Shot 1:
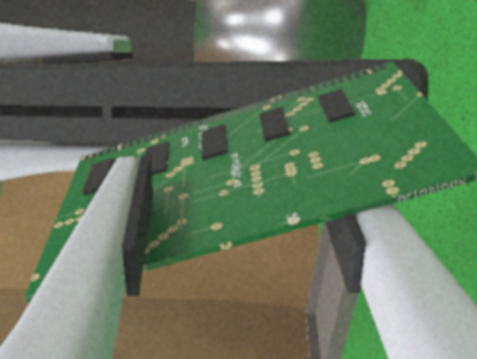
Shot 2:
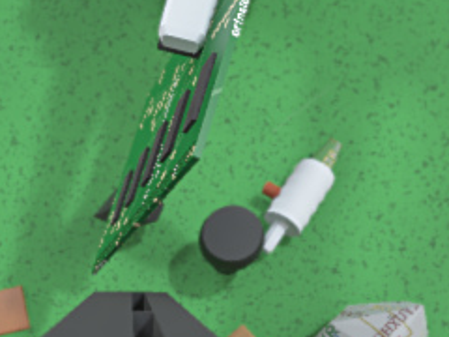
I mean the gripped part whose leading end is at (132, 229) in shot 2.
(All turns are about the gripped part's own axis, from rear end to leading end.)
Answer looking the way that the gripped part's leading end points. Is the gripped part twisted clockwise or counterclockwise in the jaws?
Counterclockwise
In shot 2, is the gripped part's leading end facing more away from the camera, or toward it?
Toward
